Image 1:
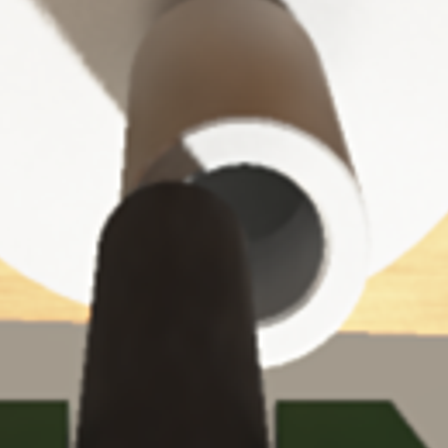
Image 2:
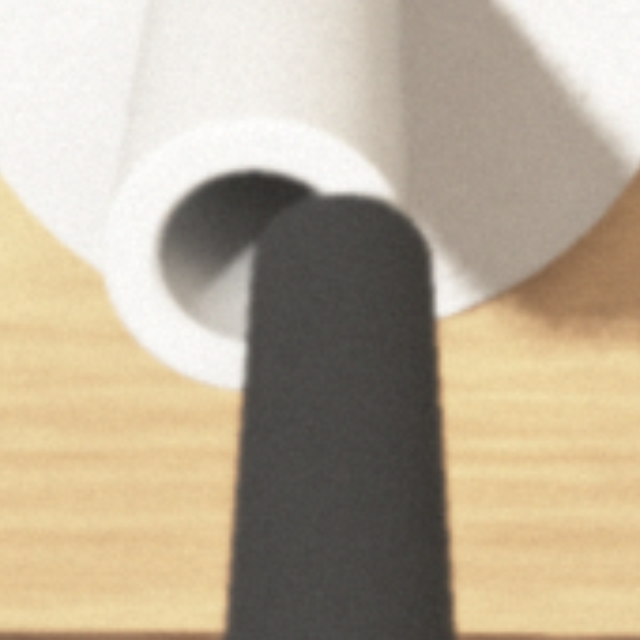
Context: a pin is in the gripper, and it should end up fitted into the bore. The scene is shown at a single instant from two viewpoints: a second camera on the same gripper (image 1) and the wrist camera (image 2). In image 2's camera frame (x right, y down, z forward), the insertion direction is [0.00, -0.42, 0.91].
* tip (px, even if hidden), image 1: [172, 252]
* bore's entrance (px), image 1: [243, 244]
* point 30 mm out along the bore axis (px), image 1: [256, 366]
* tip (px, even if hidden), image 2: [342, 266]
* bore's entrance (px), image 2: [256, 262]
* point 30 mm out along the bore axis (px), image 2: [236, 553]
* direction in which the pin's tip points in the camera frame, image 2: [0.00, -0.42, 0.91]
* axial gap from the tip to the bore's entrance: 1.2 mm
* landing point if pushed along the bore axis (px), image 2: [342, 256]
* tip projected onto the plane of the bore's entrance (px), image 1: [172, 248]

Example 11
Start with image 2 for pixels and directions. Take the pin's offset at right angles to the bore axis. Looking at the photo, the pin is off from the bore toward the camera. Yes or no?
Yes

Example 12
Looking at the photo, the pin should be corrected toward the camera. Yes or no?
No

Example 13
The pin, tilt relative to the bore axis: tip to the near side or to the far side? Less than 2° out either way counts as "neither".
neither

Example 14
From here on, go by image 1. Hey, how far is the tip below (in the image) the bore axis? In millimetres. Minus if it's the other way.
0.3
